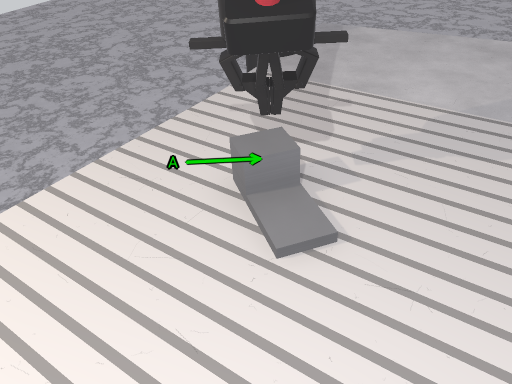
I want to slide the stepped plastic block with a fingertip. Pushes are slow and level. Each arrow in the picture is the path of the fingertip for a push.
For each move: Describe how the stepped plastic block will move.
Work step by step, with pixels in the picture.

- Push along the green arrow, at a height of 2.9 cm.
Center of mass: (271, 178)
Path: (187, 162) to (259, 158)
Looking along the push, its line passes 1.1 cm left of the center of mass.
Pushing on the left turns it clockwise.
Answer: It slides, and turns clockwise by about 30° (seen from above).
